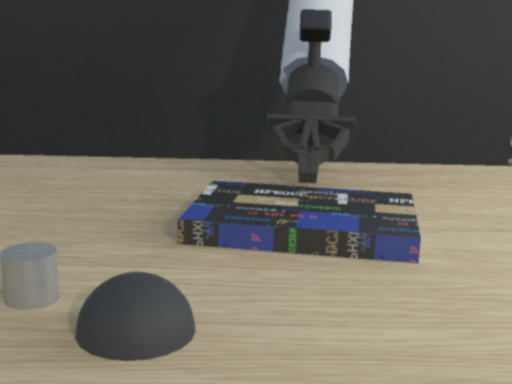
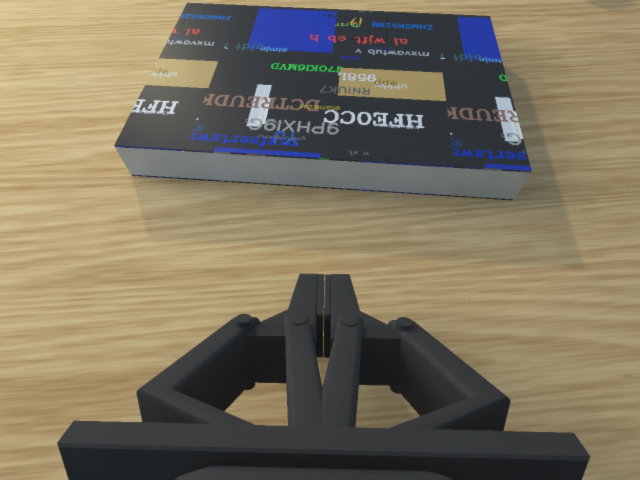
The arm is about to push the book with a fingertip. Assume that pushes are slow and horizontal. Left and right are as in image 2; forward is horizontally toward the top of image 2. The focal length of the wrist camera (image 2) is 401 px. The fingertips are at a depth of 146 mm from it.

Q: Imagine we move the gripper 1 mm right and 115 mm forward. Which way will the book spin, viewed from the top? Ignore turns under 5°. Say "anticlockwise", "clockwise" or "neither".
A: neither

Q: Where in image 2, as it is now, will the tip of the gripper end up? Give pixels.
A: (324, 92)

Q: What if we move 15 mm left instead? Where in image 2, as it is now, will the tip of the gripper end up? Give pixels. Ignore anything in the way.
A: (283, 293)

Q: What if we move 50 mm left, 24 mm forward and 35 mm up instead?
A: (169, 179)

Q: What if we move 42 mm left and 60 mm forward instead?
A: (229, 171)
